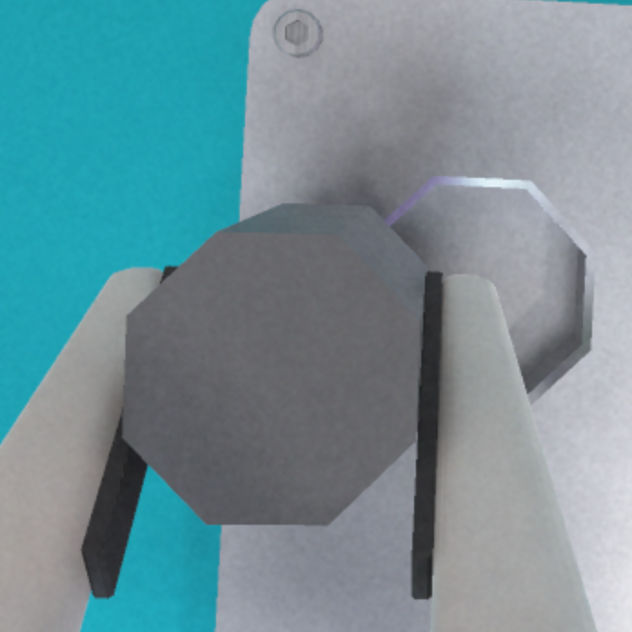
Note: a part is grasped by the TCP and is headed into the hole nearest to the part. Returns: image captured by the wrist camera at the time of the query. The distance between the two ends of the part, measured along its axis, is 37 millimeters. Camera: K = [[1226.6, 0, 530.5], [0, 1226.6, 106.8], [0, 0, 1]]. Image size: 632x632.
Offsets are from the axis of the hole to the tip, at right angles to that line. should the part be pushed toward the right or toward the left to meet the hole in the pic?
toward the right
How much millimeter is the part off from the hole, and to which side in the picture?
16 mm to the left
